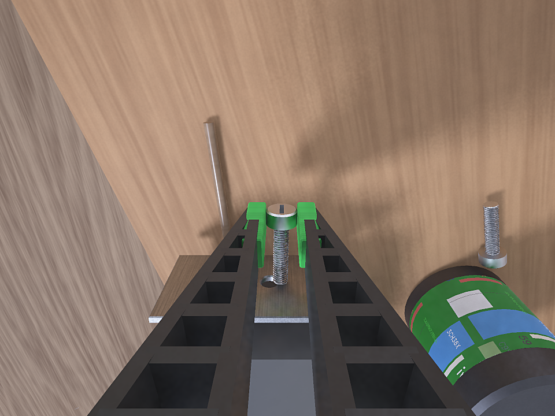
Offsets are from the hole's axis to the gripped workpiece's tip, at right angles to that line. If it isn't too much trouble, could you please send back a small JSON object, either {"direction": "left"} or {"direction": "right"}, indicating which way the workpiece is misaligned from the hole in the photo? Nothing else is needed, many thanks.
{"direction": "right"}
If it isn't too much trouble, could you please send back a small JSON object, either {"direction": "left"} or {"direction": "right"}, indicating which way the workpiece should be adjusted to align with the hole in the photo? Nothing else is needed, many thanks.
{"direction": "left"}
